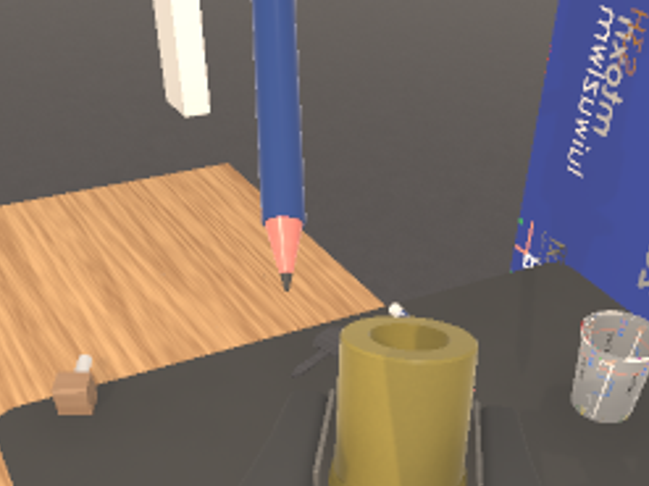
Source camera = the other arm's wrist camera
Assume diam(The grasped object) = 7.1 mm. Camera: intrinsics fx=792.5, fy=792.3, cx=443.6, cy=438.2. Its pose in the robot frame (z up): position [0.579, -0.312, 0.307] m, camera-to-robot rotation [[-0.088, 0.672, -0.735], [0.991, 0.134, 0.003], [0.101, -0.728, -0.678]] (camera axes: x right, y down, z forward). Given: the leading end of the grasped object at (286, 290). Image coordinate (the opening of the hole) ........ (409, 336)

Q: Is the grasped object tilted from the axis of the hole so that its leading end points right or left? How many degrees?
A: 5° right

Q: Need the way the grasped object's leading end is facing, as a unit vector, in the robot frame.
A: [0.71, 0.19, -0.67]

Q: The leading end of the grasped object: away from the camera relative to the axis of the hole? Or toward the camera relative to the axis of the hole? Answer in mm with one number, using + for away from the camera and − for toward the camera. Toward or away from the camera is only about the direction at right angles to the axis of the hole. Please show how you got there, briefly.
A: Leading end at (286, 290), hole at (409, 336)
Gap along the axis ≈ 1.7 mm
Pushed straight in, it lands at (286, 301)
Its miss has a component of 27.6 px away from the camera
Scale that way ≈ 1.95 px/mm
Offset = 27.6 / 1.95 = 14.2 mm
So: 14.2

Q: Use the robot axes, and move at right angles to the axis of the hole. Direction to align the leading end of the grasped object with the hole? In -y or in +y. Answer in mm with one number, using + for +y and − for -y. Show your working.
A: Move right ≈ 19.2 mm, along [-0.15, 0.99, -0.02]
Move away from the camera ≈ -14.2 mm, along [-0.94, -0.15, -0.30]
y: 19.2 × 0.99 + -14.2 × -0.15 = 21.1 mm
So: 21.1

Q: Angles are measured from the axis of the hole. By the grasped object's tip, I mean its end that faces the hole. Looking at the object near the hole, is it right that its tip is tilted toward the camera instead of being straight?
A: Yes

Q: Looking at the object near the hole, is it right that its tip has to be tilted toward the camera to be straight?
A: No

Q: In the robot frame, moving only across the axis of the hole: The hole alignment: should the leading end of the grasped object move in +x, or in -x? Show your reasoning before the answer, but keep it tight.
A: Move right ≈ 19.2 mm, along [-0.15, 0.99, -0.02]
Move away from the camera ≈ -14.2 mm, along [-0.94, -0.15, -0.30]
x: 19.2 × -0.15 + -14.2 × -0.94 = 10.5 mm
So: +x

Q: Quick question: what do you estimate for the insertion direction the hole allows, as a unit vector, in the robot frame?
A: [0.29, 0.03, -0.96]

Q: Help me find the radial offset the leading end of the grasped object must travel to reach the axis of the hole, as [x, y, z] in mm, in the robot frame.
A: [10.4, 21.2, 3.8]

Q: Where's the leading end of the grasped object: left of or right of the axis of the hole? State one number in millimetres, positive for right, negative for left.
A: -19.2

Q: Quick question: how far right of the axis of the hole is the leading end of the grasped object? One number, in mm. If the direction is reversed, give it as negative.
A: -19.2
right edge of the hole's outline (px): (450, 338)
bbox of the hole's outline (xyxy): [368, 323, 450, 350]
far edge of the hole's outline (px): (407, 323)
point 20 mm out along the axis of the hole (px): (420, 199)
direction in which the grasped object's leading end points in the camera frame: [0.06, 1.00, -0.07]
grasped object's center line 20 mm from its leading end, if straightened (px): (288, 161)
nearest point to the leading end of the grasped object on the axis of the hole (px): (410, 325)
